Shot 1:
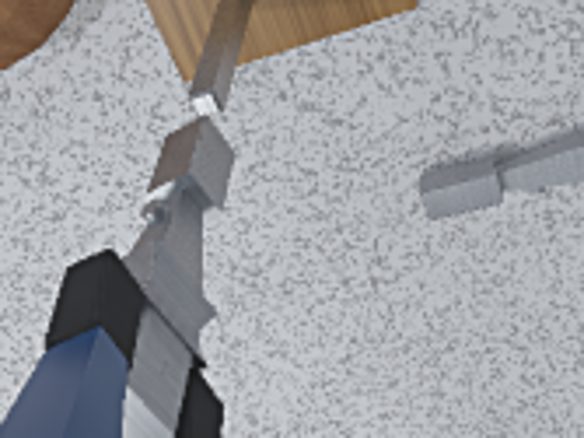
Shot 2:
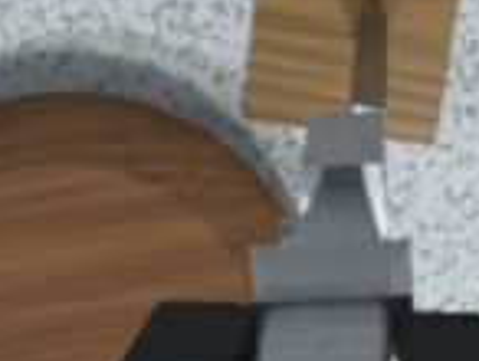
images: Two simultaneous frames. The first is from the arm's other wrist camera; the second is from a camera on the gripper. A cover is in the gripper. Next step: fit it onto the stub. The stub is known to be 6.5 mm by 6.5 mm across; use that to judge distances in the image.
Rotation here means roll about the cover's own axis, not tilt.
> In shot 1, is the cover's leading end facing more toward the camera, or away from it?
away
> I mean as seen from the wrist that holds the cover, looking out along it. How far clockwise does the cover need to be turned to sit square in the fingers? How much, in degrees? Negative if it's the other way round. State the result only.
5
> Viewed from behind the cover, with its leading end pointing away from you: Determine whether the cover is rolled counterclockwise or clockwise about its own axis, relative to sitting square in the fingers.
counterclockwise
